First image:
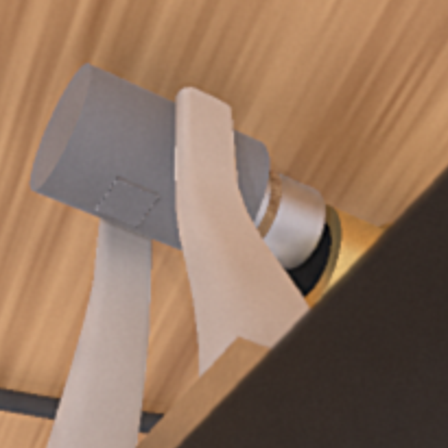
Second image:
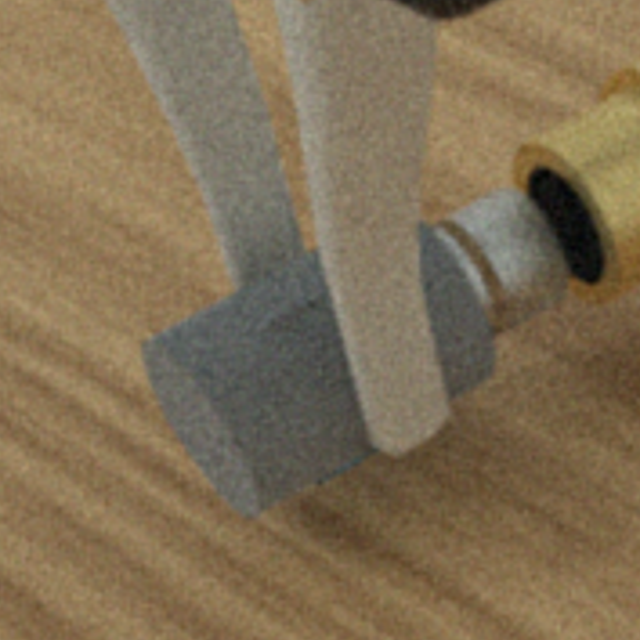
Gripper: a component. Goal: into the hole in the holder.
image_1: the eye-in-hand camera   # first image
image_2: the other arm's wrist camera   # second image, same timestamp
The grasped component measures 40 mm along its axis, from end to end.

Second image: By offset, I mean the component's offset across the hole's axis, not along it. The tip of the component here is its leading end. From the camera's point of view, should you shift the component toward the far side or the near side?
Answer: The near side

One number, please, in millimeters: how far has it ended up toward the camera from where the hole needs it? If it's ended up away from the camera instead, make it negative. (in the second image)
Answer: -3.9 mm

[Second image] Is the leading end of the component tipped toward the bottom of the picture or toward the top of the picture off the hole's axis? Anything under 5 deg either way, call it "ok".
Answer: ok

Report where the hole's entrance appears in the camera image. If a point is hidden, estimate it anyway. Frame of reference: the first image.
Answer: (306, 259)

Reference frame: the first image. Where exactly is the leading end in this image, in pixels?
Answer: (301, 229)

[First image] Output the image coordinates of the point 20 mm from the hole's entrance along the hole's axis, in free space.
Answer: (191, 211)

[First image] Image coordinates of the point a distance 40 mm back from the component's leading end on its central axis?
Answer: (60, 126)

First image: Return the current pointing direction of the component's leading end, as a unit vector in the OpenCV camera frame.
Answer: [0.87, 0.40, 0.29]

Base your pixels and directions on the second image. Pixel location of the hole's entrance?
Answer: (565, 226)

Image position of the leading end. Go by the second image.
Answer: (532, 243)

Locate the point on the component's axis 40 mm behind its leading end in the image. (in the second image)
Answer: (200, 430)

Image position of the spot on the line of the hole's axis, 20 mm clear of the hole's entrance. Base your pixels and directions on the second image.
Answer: (405, 316)

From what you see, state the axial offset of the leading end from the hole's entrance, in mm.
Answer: 2.4 mm

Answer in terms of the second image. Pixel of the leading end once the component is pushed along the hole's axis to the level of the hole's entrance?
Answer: (551, 233)

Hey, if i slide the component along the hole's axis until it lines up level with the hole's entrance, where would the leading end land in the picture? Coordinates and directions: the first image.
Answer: (315, 235)
